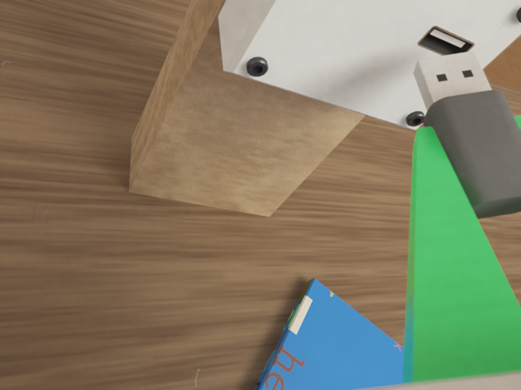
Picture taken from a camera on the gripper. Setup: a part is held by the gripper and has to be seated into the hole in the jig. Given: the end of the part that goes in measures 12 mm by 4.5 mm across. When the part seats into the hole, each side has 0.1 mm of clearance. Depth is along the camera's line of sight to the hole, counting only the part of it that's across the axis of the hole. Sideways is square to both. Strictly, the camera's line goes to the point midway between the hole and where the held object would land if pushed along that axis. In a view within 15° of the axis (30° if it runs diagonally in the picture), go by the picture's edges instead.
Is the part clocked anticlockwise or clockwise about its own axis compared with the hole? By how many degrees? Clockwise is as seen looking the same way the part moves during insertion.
31.9° anticlockwise
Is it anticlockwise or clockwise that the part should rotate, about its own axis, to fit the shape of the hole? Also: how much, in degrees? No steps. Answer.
31.9° clockwise
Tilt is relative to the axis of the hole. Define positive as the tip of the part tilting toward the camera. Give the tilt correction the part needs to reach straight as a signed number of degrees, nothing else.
-6.6
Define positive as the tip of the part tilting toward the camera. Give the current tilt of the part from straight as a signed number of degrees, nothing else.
6.6
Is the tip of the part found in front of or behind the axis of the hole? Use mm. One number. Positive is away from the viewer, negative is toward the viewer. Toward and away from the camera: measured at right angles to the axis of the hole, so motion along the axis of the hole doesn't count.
-2.9
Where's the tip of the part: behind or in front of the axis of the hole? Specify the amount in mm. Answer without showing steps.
2.9 mm in front
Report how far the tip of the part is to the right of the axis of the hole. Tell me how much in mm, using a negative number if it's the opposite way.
-2.1
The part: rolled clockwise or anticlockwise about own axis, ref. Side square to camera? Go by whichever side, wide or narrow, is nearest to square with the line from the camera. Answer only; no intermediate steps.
Clockwise
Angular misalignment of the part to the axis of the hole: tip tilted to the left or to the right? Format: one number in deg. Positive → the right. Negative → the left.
2.3
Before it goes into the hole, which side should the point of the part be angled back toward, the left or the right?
It should be angled back toward the left.
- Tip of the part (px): (442, 61)
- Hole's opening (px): (446, 44)
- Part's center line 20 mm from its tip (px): (475, 141)
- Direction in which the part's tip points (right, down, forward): [-0.14, -0.89, 0.44]
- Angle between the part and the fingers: 12.3°
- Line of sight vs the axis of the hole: 46.7°
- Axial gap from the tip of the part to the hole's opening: 6.8 mm
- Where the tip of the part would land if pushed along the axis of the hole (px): (433, 40)
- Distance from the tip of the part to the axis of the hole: 3.5 mm
